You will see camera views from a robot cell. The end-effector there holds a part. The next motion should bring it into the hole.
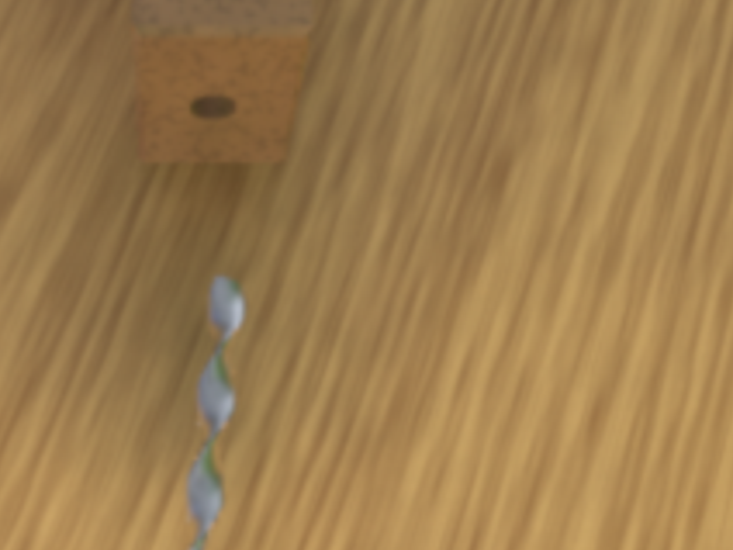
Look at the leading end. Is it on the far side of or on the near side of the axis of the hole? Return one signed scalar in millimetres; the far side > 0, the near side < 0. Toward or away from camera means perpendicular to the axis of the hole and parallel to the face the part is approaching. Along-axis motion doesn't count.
-5
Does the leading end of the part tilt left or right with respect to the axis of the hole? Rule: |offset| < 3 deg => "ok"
right
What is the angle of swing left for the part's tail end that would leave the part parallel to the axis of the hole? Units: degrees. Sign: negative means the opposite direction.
-7
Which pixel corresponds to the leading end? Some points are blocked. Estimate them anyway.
(230, 283)
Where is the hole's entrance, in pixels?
(213, 107)
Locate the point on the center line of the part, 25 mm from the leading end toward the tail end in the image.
(202, 518)
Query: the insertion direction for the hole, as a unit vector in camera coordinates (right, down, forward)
[0.00, -0.96, 0.29]
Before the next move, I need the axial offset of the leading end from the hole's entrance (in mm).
24 mm
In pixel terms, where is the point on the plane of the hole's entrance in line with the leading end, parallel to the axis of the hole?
(226, 85)
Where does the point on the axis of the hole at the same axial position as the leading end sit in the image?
(216, 300)
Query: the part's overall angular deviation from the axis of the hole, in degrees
7 deg
